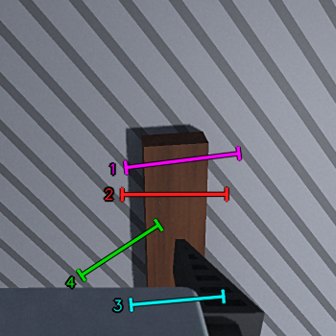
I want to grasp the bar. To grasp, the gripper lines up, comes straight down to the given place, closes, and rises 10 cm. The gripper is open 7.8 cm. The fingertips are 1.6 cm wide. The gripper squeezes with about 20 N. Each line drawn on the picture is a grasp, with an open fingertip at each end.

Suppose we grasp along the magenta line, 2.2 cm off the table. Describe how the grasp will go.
The fingers miss it, and close on air.
